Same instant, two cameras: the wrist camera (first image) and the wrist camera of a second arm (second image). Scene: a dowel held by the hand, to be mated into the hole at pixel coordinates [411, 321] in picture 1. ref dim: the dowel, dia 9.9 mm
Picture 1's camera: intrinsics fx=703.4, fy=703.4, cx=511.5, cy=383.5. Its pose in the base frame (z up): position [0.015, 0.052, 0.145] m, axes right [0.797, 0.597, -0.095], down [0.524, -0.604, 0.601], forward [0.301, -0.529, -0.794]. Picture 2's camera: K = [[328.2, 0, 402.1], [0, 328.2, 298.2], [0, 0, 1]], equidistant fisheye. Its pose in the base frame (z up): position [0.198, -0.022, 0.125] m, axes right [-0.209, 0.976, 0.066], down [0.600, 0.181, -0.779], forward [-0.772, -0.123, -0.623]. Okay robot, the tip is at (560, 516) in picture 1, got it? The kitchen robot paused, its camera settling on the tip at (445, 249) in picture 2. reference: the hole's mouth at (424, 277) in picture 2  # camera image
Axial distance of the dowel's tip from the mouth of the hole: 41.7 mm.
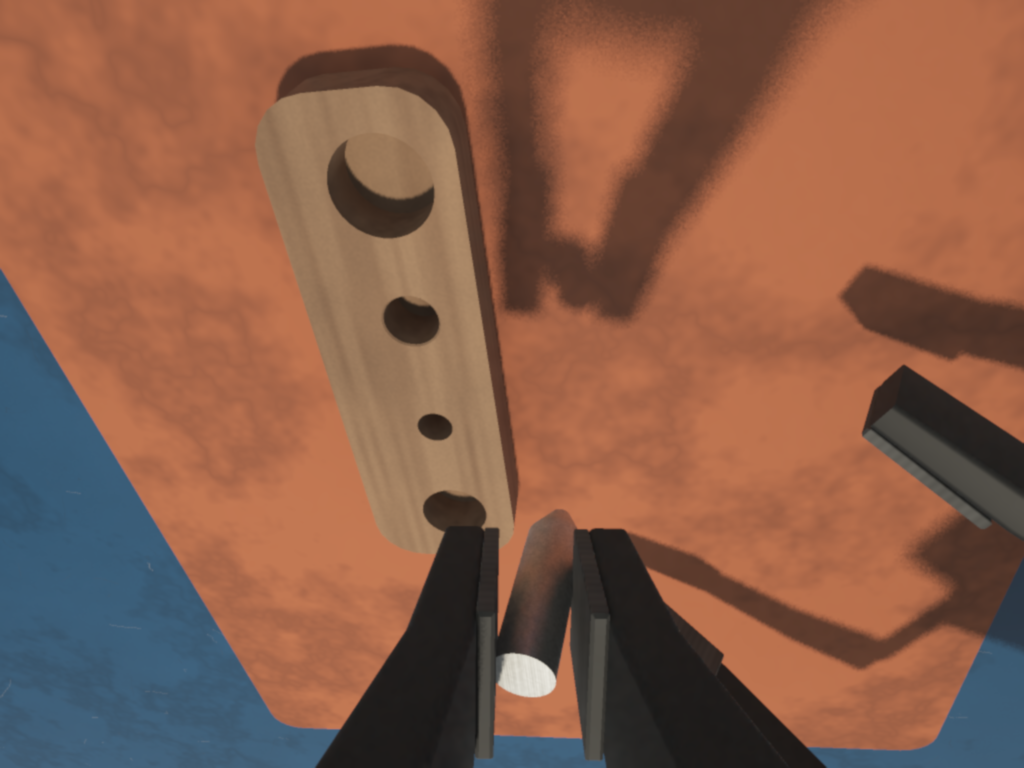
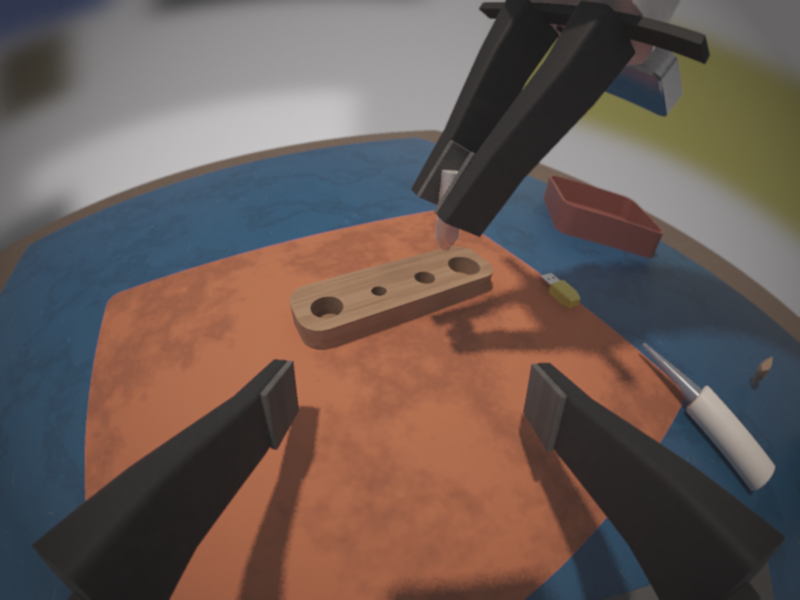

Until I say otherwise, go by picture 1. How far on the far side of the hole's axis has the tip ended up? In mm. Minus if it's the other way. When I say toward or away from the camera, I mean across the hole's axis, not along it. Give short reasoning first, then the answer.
Picture 1: tip at (560, 516), hole at (411, 321)
Picture 2: tip at (445, 249), hole at (424, 277)
Let g be the gap along the axis, d the offset away from picture 1's camera, and s the offset to the right in picture 1
s ≈ 37.6 mm
In picture 1 it looks 23.0 mm out along the axis: 0.57 g + 0.8 d - 0.17 s = 23.0
In picture 2 it looks 13.1 mm out along the axis: 0.83 g - 0.21 d - 0.53 s = 13.1
Solving: g = 41.6 mm, d = 7.1 mm
Answer: 7.1
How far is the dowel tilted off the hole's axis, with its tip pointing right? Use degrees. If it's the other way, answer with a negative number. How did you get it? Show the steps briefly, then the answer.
Tip at (560, 516)
30 mm back along its center line: (527, 654)
If it were straight, that would be at (553, 665)
The difference has a component of 27.9 px left
At about 6.64 px/mm, that's 27.9 / 6.64 = 4.2 mm
Its back end leans asin(4.2 / 30) = 8° that way, so its tip points right
Answer: 8
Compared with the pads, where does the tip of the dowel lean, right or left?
Right
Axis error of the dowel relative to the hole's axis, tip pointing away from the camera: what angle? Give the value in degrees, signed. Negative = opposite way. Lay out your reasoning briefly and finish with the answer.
Tip at (560, 516)
30 mm back along its center line: (527, 654)
If it were straight, that would be at (553, 665)
The difference has a component of 4.2 px closer to the camera
At about 3.83 px/mm, that's 4.2 / 3.83 = 1.1 mm
Its back end leans asin(1.1 / 30) = 2° that way, so its tip points farther from the camera
Answer: 2
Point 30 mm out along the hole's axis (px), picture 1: (377, 405)
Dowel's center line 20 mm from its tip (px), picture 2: (450, 204)
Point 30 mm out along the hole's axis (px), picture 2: (430, 232)
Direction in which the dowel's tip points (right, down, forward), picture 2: [-0.07, 0.86, 0.50]
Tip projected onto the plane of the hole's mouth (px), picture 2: (433, 320)
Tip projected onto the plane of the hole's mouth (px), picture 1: (568, 380)
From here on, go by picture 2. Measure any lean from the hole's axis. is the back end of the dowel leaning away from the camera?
yes
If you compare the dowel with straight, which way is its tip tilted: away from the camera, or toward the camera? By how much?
Toward the camera, 8 degrees
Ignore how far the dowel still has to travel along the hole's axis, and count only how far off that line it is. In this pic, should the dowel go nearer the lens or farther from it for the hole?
Farther
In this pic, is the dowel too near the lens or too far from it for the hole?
Too near
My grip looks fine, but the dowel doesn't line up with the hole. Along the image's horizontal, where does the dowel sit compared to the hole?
To the right of it.
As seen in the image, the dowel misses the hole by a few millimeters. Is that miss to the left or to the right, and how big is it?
To the right, 8.0 mm
